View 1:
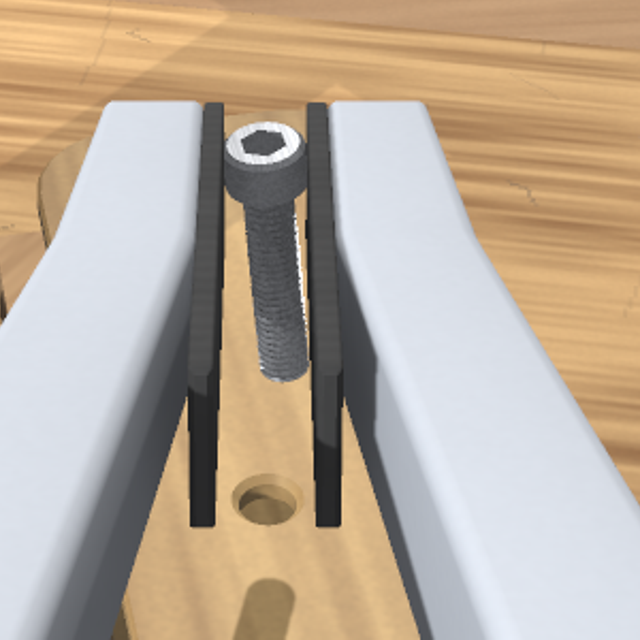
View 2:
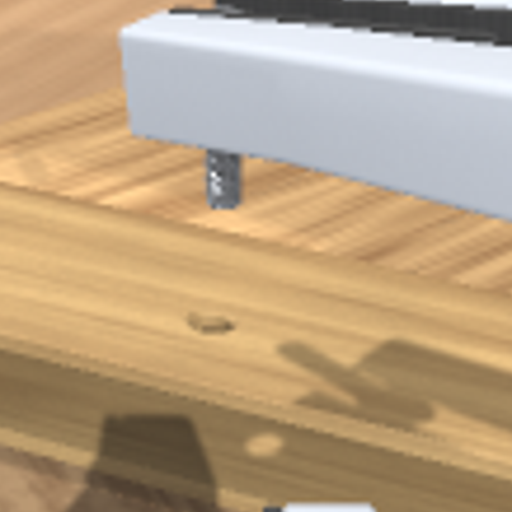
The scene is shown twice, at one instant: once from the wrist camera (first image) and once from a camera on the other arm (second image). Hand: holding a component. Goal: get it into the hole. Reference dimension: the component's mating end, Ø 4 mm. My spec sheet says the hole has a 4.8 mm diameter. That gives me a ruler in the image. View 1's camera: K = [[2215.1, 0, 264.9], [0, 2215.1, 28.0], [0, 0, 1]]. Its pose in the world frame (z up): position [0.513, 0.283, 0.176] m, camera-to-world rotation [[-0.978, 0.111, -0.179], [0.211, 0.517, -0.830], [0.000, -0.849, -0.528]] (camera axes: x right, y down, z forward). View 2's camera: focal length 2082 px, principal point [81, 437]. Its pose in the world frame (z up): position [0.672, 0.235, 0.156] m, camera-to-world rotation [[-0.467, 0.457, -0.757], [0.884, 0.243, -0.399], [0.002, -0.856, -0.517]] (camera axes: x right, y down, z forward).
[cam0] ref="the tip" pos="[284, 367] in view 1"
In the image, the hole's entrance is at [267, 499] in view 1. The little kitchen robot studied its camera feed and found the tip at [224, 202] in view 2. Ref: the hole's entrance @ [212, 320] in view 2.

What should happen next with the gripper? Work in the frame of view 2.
Swing the component's back end 3 degrees right and 4 degrees farther from the camera, pivoting on its tip. Shift the component 1 mm left and 1 mm closer to the camera. Then slide it straight in.

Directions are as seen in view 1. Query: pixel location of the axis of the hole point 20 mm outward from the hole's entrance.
[267, 307]

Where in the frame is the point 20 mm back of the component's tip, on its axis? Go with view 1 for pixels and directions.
[264, 158]

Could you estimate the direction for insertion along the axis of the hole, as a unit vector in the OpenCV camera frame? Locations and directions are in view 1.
[0.00, 0.85, 0.53]

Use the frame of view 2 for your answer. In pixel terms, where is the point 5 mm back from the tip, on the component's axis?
[223, 161]

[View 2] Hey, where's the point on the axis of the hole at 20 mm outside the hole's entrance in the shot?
[219, 155]

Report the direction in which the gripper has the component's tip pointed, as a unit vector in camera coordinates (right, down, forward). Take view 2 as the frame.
[0.05, 0.82, 0.57]

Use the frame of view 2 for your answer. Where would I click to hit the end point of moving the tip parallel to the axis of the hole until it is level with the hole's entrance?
[219, 316]

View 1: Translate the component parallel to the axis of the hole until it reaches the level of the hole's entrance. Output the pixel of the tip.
[283, 498]

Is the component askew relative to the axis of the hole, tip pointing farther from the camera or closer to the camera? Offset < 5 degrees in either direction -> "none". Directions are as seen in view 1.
none

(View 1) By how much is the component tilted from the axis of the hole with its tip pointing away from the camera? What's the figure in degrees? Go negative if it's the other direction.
0

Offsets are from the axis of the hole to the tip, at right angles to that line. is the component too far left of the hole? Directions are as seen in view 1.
no

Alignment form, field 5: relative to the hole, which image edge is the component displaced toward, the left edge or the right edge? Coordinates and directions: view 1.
Right edge
